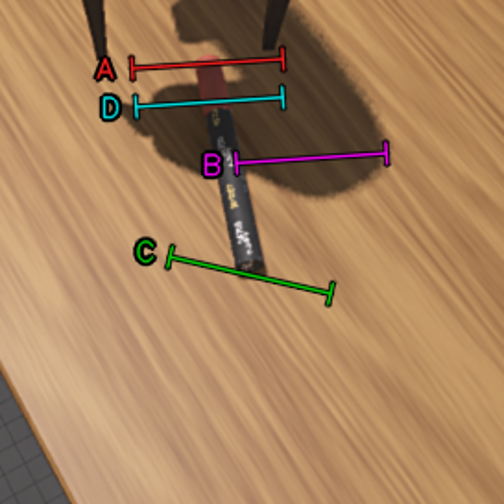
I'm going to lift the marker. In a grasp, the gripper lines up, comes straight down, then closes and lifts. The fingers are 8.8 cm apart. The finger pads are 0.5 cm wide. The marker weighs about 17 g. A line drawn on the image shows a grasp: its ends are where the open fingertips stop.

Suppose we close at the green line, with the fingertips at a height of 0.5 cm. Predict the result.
A finger catches its edge, and pushes it aside.
